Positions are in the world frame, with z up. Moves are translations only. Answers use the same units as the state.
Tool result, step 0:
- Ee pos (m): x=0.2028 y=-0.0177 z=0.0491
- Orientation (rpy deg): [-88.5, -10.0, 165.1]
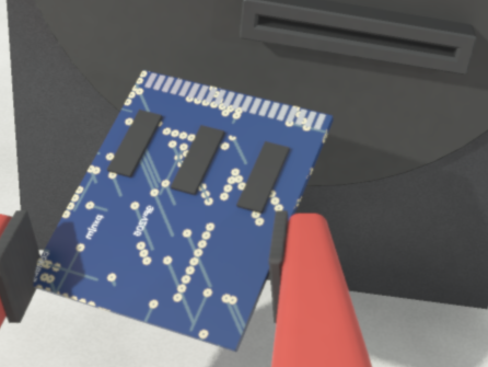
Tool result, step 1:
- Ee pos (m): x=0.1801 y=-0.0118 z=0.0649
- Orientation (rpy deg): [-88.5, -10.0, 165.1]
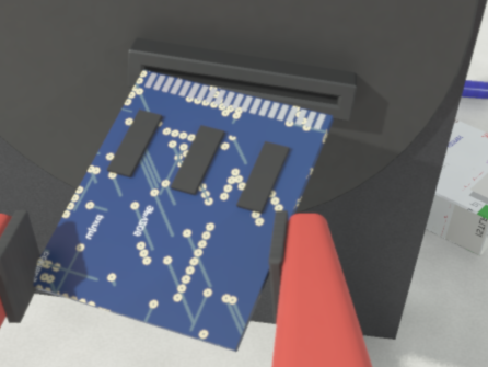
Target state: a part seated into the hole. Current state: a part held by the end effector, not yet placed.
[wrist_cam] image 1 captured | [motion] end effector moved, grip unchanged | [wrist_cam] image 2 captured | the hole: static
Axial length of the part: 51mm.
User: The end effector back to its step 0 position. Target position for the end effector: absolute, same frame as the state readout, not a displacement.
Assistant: x=0.2028 y=-0.0177 z=0.0491

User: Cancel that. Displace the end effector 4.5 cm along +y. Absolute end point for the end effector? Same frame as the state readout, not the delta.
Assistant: x=0.1801 y=0.0332 z=0.0649
